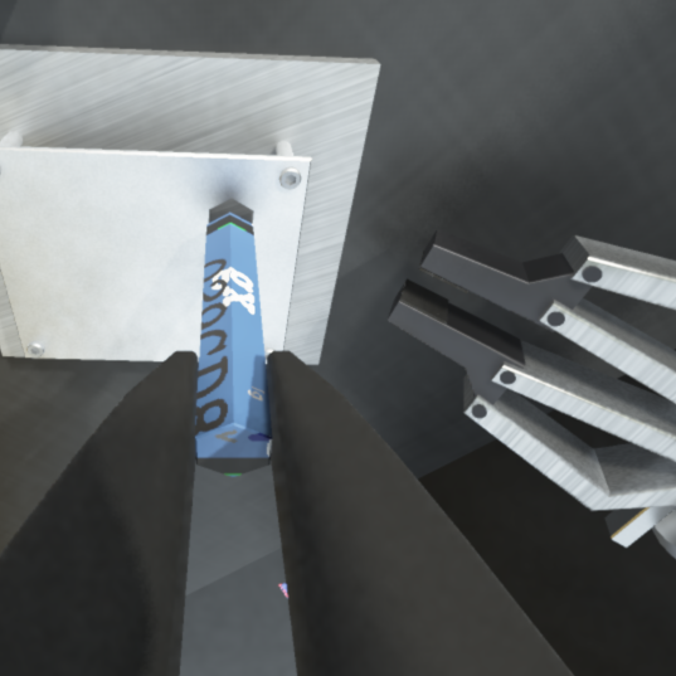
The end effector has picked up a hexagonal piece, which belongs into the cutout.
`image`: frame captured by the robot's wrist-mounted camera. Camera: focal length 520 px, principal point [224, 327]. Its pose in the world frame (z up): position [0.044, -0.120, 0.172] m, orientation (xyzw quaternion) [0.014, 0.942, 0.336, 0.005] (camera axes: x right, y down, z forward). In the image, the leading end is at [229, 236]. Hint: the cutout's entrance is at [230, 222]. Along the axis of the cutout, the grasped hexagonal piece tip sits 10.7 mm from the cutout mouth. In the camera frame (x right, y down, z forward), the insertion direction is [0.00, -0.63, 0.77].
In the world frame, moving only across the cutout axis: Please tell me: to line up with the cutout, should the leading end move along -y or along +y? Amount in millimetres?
+y, 1.2 mm

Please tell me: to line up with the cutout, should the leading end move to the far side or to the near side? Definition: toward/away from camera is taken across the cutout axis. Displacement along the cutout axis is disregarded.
far side

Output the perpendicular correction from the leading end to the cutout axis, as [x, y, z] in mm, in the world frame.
[-0.4, 1.2, 0.0]

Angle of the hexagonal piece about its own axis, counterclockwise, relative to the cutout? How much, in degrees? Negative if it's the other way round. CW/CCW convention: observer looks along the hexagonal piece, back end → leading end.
2

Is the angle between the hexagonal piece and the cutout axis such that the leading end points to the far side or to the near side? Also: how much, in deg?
0°

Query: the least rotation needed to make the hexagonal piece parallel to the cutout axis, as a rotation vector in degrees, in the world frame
[0, 0, 0]

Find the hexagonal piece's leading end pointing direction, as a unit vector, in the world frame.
[0.00, 0.00, -1.00]
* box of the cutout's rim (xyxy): [208, 199, 253, 243]
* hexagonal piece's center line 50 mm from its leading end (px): [231, 353]
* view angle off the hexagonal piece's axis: 29°
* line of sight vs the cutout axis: 28°
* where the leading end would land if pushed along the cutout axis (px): [229, 218]
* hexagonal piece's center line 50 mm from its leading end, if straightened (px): [231, 353]
